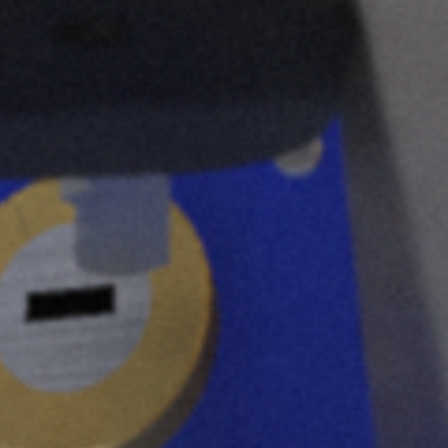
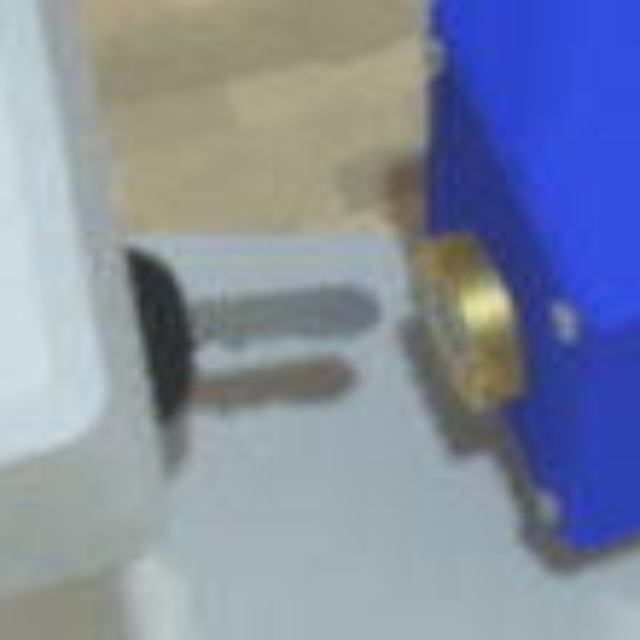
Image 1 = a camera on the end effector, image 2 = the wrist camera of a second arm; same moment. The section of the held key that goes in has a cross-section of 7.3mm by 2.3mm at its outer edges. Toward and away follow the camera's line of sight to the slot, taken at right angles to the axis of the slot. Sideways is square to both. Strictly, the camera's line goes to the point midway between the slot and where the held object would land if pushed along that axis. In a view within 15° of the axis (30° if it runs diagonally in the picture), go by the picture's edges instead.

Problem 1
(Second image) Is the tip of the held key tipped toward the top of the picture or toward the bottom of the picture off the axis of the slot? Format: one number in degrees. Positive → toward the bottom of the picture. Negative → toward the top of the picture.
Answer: +11
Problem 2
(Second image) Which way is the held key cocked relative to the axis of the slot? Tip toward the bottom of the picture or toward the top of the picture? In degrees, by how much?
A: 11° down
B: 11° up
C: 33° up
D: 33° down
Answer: A
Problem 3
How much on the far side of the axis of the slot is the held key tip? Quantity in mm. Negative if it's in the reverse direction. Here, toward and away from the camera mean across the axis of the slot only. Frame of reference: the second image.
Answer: +2.7
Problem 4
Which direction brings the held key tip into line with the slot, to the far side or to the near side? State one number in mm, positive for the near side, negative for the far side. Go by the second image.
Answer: +2.7
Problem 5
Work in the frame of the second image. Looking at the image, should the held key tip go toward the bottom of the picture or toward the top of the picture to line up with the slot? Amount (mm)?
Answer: 5.1 mm down
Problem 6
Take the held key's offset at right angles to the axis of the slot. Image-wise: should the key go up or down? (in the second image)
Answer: Down
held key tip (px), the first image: [123, 261]
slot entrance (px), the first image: [70, 303]
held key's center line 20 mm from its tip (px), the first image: [113, 174]
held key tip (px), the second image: [378, 309]
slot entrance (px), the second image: [447, 327]
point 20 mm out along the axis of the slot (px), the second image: [300, 376]
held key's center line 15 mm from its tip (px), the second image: [262, 322]
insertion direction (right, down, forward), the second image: [0.92, -0.30, 0.25]
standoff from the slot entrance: 7.4 mm
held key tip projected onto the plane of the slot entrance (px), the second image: [431, 291]
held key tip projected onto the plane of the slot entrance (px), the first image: [140, 298]
